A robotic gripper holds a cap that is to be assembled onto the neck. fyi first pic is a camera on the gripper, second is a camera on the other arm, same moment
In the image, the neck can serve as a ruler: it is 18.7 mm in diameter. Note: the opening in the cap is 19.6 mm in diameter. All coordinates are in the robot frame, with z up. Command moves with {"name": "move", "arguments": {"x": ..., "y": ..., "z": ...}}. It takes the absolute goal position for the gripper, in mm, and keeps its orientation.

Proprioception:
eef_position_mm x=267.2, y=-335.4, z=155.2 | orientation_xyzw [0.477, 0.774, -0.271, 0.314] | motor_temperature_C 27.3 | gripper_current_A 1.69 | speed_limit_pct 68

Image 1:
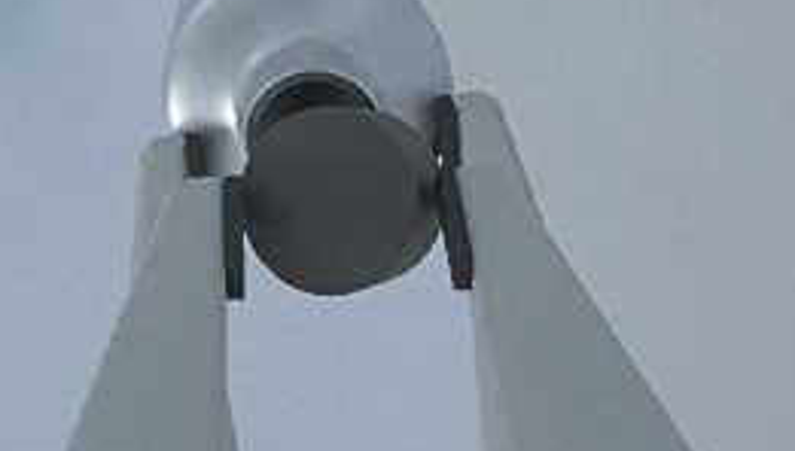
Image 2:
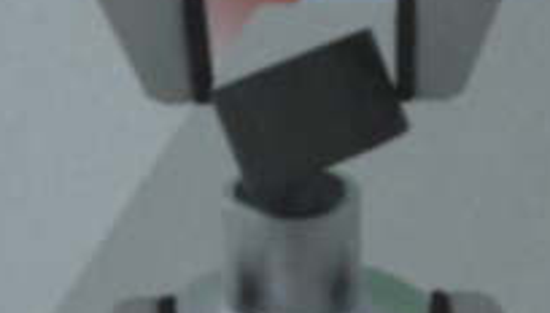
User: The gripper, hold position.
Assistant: {"name": "move", "arguments": {"x": 267.2, "y": -335.4, "z": 155.2}}
